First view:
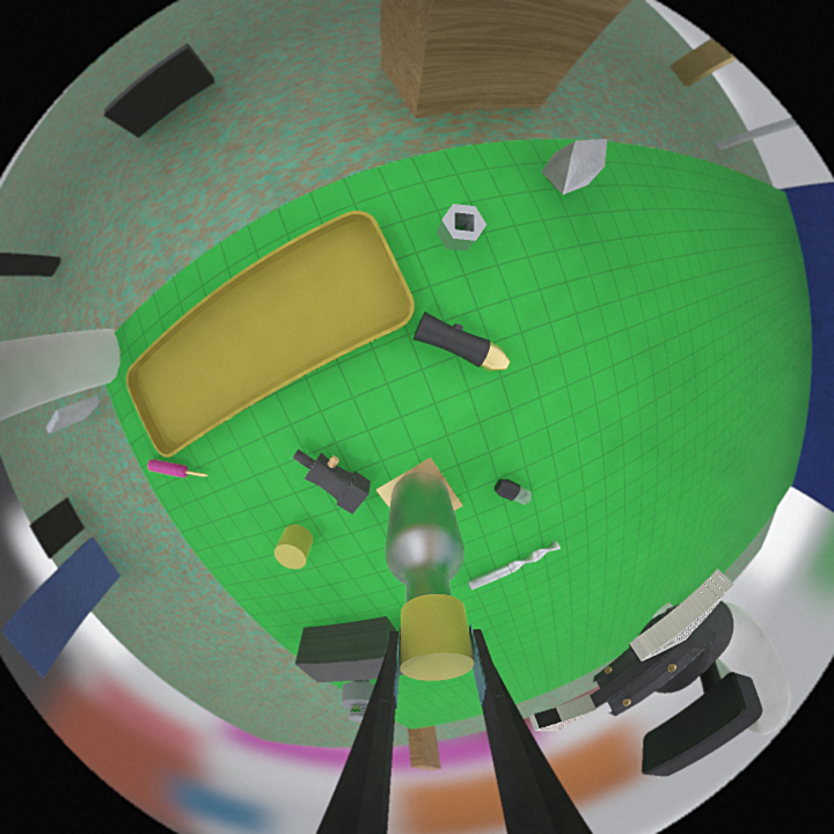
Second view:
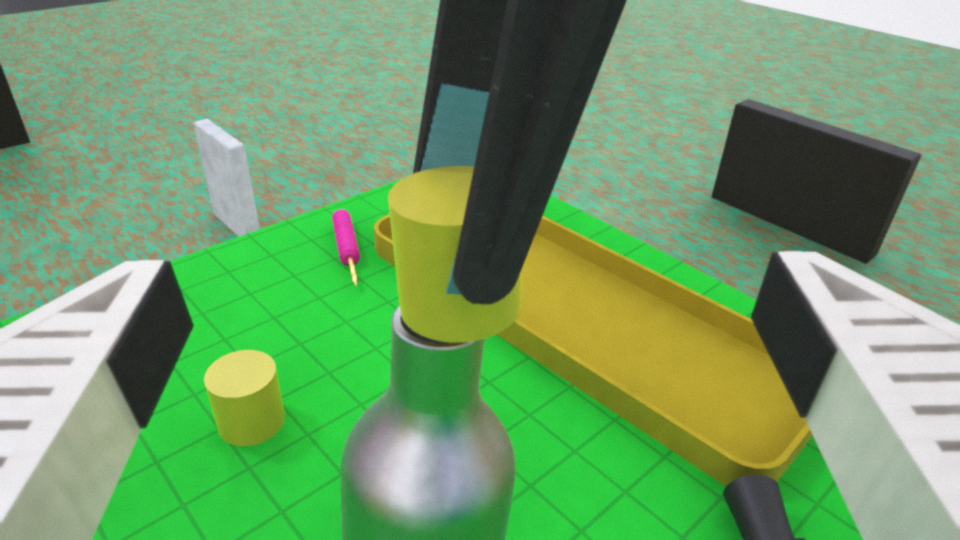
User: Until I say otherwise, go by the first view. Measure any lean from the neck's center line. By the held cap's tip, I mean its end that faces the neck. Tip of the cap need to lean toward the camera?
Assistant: No

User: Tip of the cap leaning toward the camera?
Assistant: Yes

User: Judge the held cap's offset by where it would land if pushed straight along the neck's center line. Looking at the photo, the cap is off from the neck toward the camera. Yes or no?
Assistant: Yes

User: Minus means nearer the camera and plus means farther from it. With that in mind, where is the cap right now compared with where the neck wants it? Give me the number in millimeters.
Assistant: -5 mm

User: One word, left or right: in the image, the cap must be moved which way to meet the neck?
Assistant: left

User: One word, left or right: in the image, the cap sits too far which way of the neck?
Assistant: right

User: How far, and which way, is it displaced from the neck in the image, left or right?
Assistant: 1 mm right
